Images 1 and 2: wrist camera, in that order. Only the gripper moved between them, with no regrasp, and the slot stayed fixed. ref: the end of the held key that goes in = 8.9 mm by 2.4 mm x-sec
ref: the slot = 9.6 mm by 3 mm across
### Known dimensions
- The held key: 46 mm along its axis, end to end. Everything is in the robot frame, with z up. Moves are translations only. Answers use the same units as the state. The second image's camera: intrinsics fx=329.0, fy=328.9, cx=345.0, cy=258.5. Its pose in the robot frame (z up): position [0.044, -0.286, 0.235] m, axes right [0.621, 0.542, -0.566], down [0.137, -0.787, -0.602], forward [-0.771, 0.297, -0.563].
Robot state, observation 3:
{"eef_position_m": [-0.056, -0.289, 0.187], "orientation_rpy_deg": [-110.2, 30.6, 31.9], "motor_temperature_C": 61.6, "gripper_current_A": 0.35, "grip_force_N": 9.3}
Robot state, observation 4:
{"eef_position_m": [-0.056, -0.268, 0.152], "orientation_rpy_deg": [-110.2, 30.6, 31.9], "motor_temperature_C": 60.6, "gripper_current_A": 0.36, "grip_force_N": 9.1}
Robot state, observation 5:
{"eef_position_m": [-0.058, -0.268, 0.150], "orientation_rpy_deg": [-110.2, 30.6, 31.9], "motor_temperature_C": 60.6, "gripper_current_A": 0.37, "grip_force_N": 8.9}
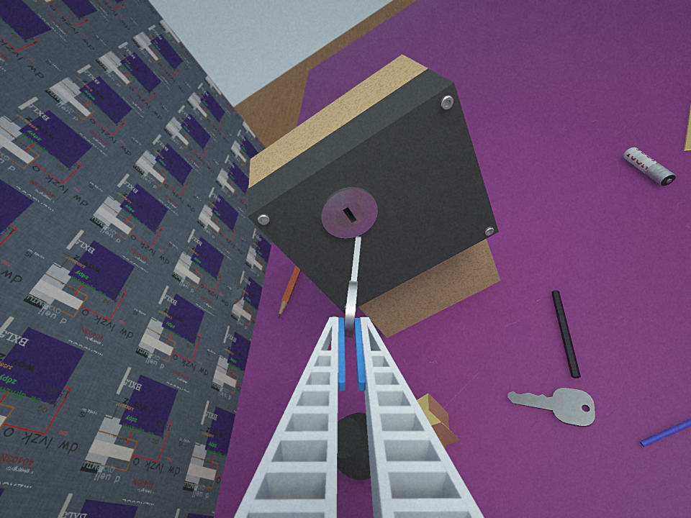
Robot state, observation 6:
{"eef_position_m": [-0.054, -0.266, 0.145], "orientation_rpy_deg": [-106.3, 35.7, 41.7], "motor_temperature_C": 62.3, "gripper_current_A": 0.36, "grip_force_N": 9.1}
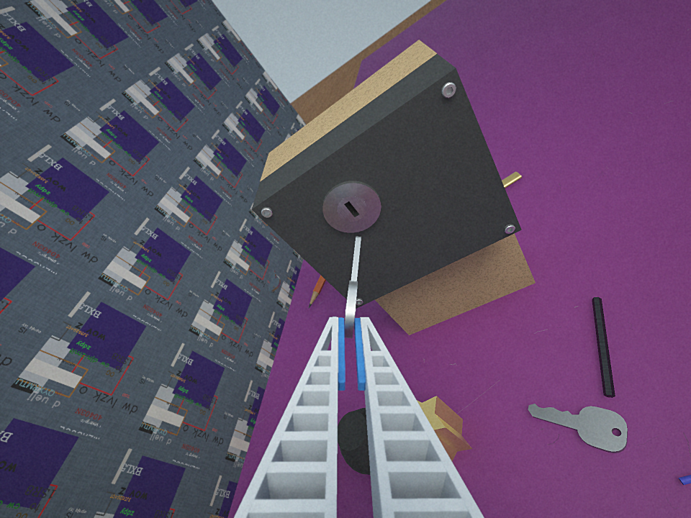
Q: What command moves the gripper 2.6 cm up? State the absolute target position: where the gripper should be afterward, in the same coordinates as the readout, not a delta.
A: [-0.054, -0.266, 0.171]

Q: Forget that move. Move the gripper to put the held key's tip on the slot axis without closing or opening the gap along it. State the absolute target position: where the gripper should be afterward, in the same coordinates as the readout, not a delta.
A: [-0.054, -0.266, 0.149]

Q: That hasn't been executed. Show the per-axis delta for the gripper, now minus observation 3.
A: [0.002, 0.023, -0.042]

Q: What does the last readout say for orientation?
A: [-106.3, 35.7, 41.7]
